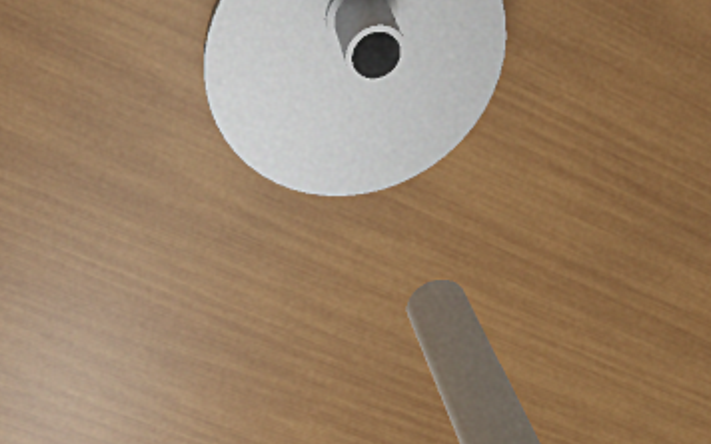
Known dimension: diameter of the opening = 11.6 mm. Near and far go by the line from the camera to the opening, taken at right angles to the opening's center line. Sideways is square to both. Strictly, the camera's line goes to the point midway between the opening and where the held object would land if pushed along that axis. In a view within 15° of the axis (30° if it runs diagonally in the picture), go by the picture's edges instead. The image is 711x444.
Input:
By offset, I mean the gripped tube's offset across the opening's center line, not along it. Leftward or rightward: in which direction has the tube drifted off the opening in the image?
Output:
Leftward
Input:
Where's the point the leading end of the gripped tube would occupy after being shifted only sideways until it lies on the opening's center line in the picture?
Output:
(450, 253)
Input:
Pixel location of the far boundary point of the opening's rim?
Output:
(383, 76)
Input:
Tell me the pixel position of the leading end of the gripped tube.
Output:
(436, 304)
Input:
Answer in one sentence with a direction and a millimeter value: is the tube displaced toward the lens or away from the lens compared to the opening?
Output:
It is displaced 9.7 mm away from the lens.
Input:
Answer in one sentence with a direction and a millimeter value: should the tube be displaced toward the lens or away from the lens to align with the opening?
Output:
It should be displaced 9.7 mm toward the lens.
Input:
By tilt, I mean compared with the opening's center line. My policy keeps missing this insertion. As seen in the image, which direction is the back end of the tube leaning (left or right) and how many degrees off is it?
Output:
Right, 3.6 degrees
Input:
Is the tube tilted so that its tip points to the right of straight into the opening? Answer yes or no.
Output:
no
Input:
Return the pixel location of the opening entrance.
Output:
(376, 55)
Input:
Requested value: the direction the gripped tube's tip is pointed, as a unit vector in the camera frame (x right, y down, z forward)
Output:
[-0.03, -0.63, 0.78]
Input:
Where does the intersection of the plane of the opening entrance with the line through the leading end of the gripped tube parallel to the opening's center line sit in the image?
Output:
(367, 98)
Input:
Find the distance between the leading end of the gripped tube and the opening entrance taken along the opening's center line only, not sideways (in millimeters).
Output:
84.9
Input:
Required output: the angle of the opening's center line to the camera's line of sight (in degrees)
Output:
24.7
